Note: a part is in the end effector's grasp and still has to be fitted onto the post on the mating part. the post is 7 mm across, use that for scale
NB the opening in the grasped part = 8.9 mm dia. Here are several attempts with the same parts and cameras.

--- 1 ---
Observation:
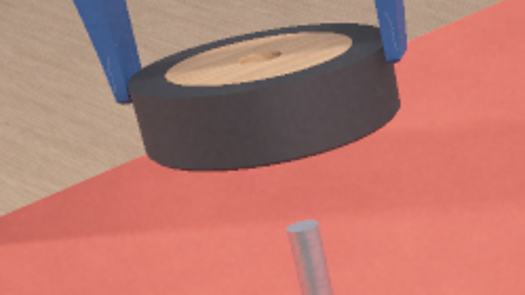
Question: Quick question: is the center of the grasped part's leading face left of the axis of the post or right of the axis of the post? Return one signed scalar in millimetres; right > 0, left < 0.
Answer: -1.1
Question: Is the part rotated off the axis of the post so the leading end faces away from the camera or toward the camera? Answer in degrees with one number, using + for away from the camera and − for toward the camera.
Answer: 2
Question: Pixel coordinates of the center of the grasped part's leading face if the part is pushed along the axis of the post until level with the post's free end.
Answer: [299, 236]
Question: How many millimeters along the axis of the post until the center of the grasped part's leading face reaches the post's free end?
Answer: 23.5 mm

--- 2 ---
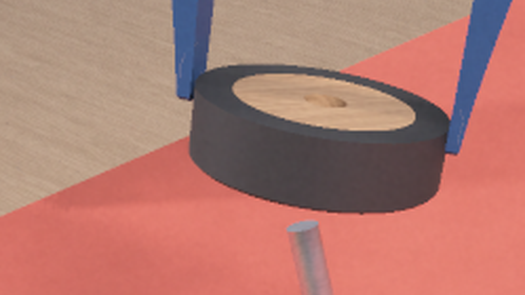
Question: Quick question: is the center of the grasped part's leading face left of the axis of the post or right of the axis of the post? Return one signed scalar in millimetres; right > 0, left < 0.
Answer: 5.3
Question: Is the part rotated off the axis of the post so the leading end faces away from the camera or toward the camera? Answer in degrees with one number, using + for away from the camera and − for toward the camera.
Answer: 5
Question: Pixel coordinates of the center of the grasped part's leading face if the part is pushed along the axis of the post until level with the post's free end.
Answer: [328, 228]
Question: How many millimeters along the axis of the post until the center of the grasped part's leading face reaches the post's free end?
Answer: 13.2 mm

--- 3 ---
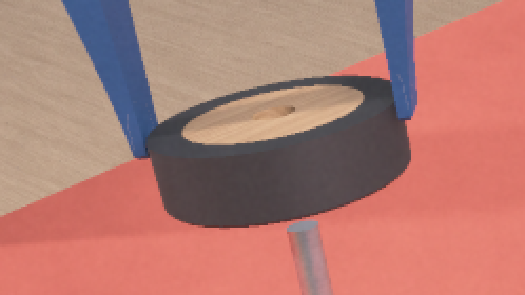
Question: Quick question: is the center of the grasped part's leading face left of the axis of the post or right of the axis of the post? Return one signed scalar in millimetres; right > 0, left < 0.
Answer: -0.6
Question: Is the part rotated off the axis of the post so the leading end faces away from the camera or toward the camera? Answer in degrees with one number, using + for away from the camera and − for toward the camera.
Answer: 2
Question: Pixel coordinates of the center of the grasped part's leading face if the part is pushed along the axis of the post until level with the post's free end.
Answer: [301, 233]
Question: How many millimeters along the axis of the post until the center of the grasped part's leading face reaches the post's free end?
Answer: 11.8 mm

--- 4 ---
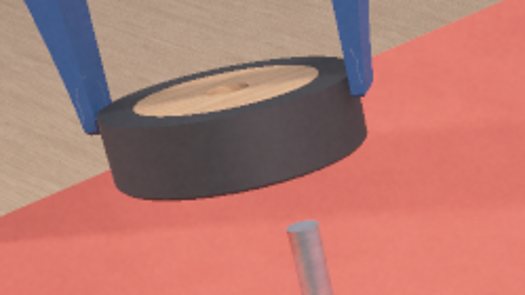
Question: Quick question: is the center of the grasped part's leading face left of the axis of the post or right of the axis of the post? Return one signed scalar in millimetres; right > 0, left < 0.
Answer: -8.8
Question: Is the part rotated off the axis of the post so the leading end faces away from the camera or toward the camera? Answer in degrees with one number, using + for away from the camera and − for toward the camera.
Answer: 0
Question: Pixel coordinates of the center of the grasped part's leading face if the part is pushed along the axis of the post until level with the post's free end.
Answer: [263, 242]
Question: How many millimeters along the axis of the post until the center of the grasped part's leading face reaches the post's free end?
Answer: 18.3 mm

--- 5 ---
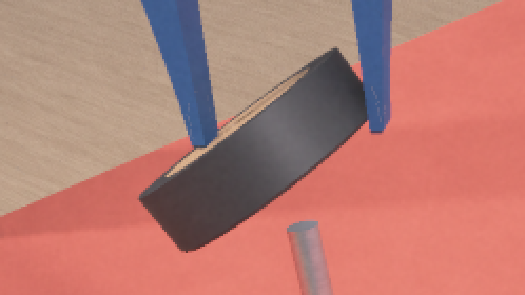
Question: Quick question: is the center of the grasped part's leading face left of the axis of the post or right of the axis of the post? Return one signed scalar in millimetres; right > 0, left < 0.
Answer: -2.3
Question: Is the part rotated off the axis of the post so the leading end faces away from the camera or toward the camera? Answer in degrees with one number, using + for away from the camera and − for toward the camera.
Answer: -8
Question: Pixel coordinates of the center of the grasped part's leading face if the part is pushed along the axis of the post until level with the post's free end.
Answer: [291, 228]
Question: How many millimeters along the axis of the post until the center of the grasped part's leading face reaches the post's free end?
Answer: 11.3 mm

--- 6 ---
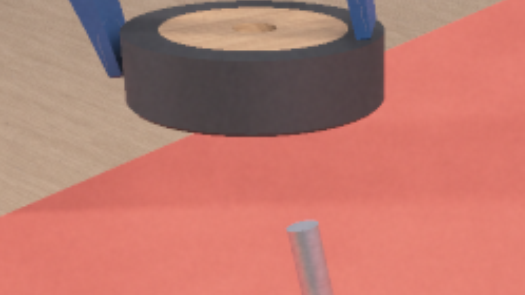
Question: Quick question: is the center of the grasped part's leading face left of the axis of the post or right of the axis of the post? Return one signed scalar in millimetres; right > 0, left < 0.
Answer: -3.3
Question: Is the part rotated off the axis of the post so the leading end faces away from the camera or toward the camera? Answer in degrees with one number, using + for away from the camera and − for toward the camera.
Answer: 5
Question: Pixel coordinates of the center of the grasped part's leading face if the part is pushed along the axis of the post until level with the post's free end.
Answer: [287, 232]
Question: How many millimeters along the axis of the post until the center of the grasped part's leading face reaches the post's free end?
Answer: 28.9 mm

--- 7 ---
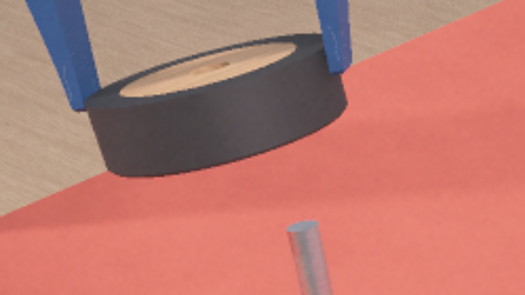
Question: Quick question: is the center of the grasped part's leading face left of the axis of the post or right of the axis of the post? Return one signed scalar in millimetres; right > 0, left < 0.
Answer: -10.7
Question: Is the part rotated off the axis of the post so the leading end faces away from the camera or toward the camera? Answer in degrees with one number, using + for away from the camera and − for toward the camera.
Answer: -1
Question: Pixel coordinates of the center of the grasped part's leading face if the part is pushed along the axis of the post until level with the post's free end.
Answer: [251, 230]
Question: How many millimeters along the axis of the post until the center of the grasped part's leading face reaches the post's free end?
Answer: 21.3 mm

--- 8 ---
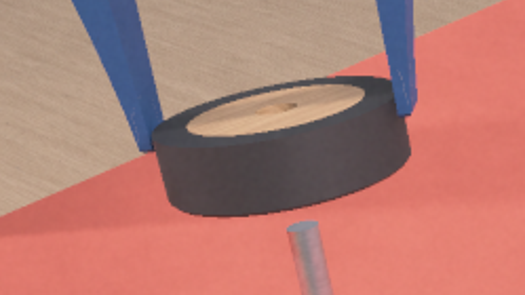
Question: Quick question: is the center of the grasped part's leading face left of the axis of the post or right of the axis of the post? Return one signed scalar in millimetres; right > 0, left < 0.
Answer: 0.0
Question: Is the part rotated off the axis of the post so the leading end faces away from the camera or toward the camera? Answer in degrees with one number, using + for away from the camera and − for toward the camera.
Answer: 0
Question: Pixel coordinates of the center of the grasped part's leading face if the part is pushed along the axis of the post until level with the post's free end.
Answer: [302, 226]
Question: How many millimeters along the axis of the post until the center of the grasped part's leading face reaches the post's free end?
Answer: 11.3 mm
